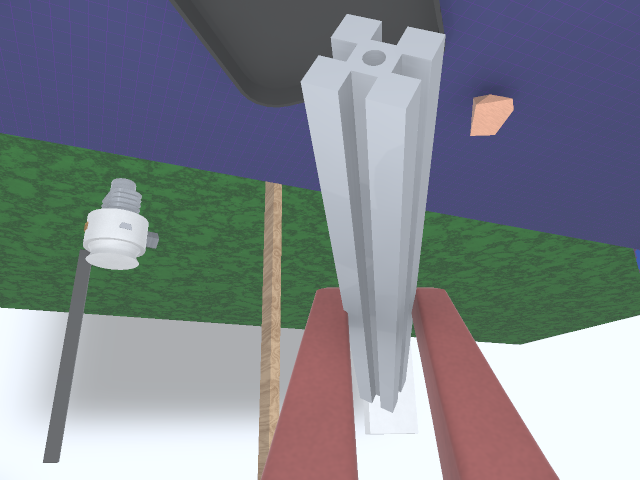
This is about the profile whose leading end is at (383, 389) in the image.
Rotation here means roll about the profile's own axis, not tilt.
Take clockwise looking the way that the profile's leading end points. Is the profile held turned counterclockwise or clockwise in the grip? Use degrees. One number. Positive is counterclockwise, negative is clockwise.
-26

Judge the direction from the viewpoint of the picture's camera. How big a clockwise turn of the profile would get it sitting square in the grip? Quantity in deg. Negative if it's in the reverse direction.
-26

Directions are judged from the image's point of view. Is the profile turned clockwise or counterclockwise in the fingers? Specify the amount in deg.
Clockwise, 26 deg
